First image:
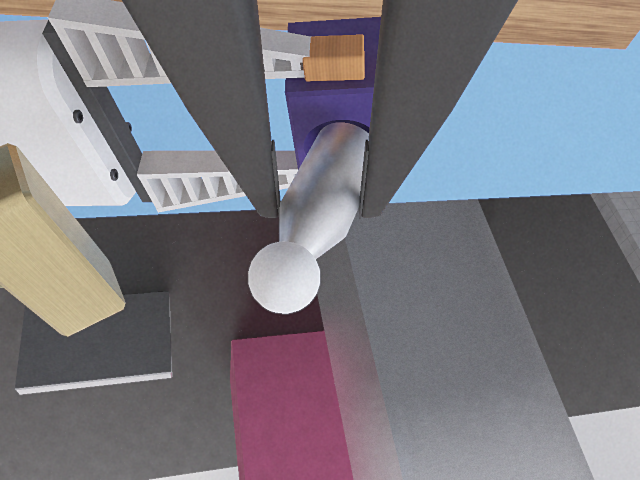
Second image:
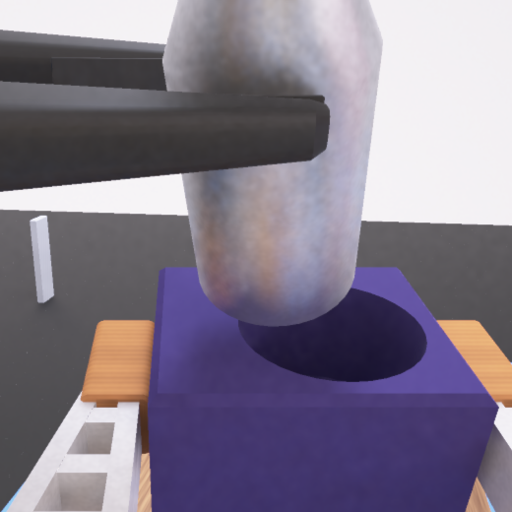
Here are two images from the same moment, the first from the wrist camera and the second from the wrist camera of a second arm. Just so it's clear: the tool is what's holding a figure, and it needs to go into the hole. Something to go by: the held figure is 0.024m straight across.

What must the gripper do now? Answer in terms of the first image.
Swing the figure's tail end 20° right and 8° farther from the camera, pivoting on its leading end. Move the figure 2.6 mm left and 9.1 mm farther from the camera. Then push it straight in.
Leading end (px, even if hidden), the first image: x=348, y=148
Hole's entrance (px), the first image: x=341, y=146
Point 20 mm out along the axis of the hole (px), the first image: x=342, y=188
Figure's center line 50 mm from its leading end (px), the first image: x=296, y=252
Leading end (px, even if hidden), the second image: x=274, y=267
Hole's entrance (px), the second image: x=329, y=326
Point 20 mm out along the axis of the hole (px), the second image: x=346, y=206
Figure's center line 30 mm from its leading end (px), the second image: x=270, y=92
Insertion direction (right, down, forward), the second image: [0.00, 0.88, 0.48]
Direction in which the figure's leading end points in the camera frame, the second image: [0.13, 0.66, 0.74]
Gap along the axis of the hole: 9.0 mm
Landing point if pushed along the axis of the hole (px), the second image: x=270, y=316
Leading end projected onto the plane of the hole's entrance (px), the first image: x=347, y=129
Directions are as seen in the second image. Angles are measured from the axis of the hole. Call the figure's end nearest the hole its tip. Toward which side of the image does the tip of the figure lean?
Right
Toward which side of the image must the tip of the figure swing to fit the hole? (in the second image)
Left
